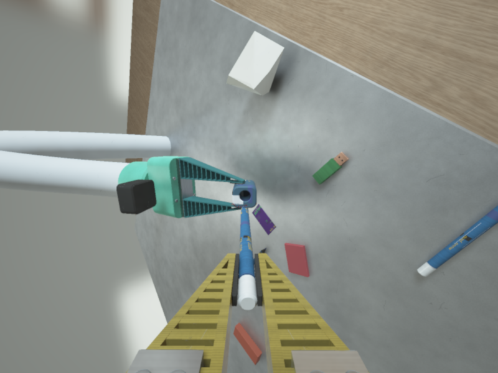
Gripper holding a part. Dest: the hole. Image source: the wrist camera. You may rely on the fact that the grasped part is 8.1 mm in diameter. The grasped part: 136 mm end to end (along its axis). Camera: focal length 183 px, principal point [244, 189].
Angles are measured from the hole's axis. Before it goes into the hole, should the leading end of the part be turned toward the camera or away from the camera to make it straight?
toward

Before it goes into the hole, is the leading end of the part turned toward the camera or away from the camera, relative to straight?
away

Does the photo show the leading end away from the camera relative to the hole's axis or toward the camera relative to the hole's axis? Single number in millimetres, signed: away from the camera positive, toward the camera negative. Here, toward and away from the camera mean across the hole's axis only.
6.4

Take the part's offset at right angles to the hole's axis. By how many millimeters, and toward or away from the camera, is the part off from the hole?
6.4 mm away from the camera.

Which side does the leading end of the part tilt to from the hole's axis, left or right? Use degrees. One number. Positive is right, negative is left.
-1

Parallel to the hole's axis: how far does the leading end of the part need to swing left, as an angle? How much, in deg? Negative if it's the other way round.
-1
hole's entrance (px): [245, 196]
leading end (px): [244, 206]
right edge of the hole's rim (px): [250, 196]
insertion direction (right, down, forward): [0.01, -0.23, 0.97]

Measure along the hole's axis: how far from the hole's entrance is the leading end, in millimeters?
Unclear from this far: about 15 to 39 mm. A closer look would help.
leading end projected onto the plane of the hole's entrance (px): [244, 201]
